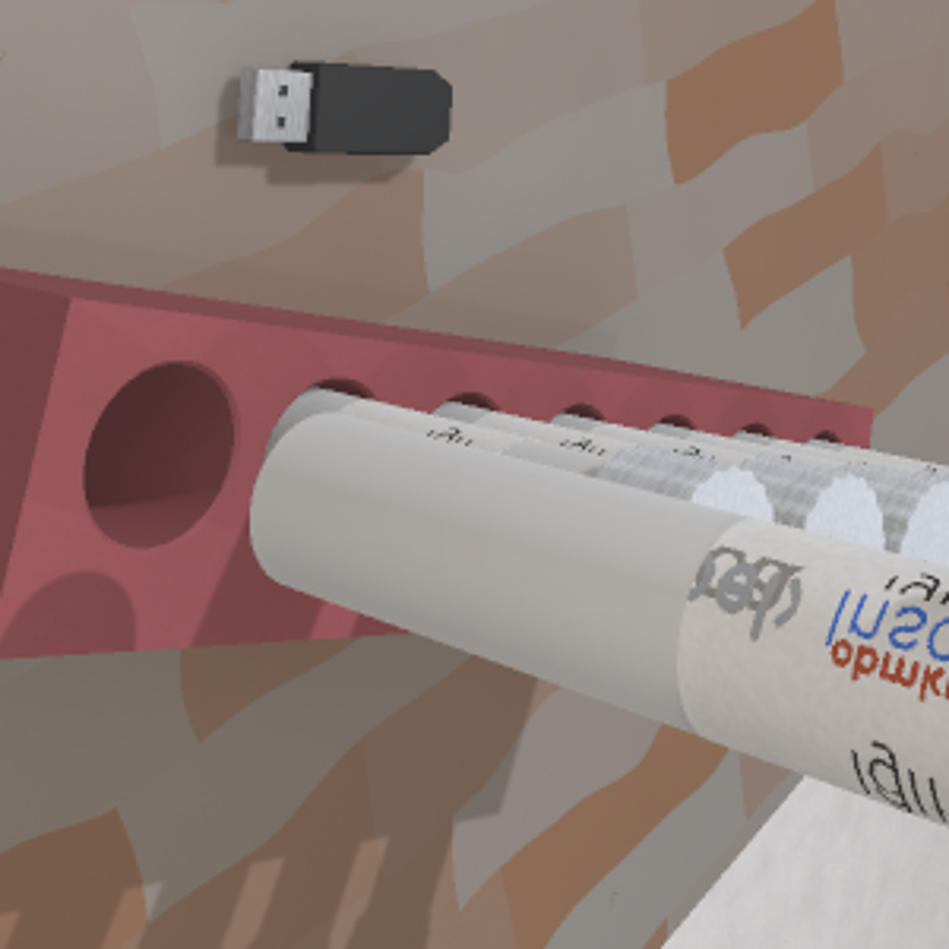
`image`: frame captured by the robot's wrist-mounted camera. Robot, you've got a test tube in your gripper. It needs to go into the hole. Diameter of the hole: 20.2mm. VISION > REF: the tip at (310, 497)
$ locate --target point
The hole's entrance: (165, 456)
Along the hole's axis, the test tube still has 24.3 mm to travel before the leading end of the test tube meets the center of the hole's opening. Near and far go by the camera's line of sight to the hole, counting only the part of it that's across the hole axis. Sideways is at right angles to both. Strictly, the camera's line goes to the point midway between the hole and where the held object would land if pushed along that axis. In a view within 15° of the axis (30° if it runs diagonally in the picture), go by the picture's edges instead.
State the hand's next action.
It's lined up and straight, so push it straight in.
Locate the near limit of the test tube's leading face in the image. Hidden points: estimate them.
(256, 480)
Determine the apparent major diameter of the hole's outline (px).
192 px
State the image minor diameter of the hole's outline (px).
139 px
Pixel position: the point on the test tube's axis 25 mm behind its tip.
(490, 552)
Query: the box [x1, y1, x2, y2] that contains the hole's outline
[87, 365, 236, 548]
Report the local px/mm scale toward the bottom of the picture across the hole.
9.5
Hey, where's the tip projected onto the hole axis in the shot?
(310, 501)
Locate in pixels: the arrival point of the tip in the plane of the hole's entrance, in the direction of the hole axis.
(164, 452)
